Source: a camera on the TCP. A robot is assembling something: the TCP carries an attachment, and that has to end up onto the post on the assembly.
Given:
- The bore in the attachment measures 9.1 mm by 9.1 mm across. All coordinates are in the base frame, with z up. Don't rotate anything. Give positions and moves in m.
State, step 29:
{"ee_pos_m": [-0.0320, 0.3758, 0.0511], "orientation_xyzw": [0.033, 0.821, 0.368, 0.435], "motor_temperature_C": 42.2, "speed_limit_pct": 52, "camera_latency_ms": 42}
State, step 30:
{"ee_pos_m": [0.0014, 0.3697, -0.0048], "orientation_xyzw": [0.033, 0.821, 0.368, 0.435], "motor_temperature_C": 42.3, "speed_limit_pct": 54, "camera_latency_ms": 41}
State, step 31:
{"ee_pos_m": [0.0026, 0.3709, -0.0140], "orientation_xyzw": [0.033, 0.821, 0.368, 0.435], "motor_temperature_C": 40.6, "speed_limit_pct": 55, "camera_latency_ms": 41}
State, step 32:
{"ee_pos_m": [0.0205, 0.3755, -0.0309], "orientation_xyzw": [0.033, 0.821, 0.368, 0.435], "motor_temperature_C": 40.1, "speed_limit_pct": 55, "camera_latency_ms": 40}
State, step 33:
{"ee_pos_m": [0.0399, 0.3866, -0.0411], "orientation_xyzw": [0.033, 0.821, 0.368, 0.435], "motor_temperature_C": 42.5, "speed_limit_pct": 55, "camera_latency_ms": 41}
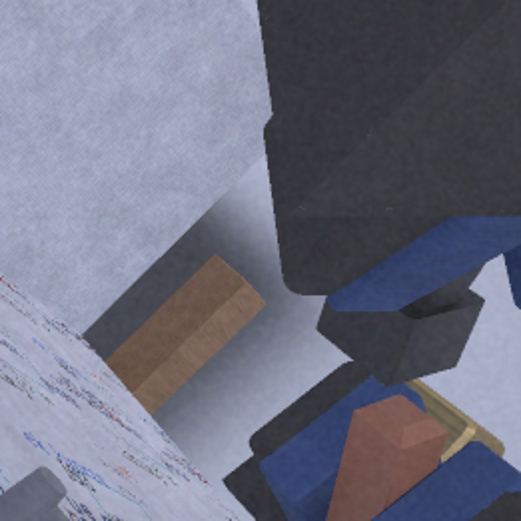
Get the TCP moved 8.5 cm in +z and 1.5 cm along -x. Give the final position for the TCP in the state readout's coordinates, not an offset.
[0.0249, 0.3866, 0.0439]
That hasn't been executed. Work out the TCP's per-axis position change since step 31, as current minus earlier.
[0.0373, 0.0157, -0.0271]
